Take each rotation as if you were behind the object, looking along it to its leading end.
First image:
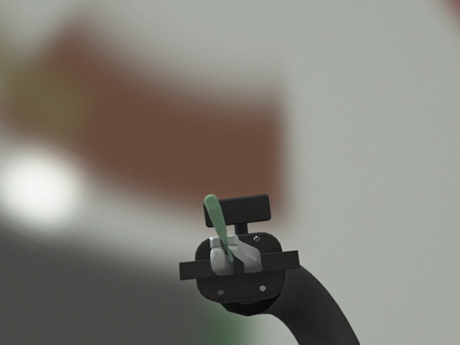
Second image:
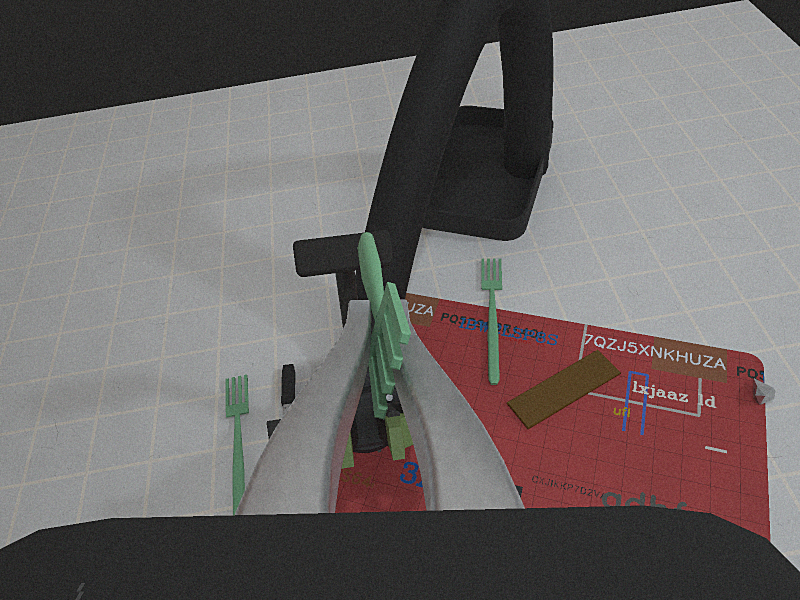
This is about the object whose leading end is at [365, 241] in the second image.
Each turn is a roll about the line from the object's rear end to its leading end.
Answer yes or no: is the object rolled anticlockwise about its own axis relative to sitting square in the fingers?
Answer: no
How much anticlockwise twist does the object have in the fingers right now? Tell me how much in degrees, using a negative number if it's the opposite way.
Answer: -17
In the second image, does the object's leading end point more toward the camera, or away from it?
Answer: away
